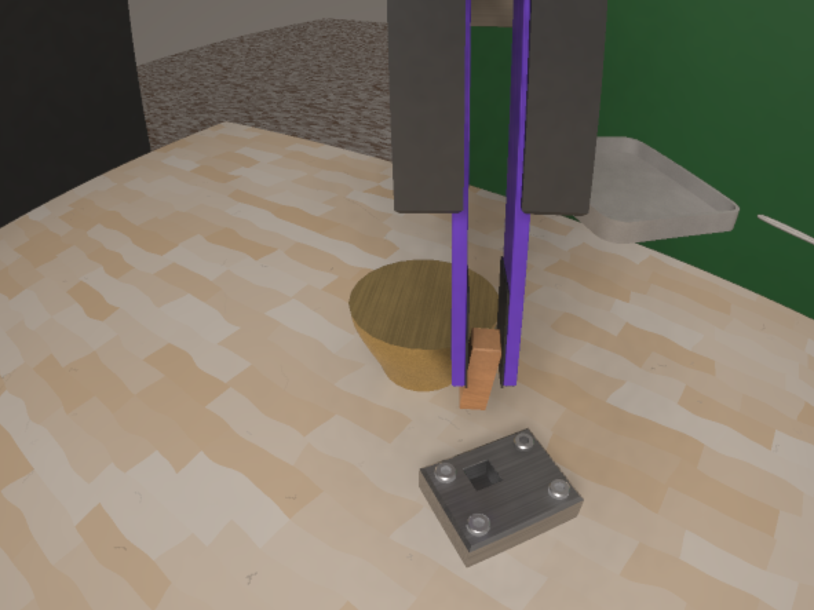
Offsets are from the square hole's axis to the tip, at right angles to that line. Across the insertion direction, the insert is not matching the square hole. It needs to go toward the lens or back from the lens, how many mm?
Toward the lens, 12.8 mm.

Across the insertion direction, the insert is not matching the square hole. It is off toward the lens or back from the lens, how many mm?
Back from the lens, 12.8 mm.

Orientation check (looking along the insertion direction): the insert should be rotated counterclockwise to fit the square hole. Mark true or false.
True

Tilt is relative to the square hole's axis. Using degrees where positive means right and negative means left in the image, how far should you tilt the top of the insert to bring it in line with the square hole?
-4.3°

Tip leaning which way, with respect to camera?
Away from the camera.

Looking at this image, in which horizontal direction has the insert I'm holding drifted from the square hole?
To the left.

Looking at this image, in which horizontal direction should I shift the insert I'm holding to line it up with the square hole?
To the right.

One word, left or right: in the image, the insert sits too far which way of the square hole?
left
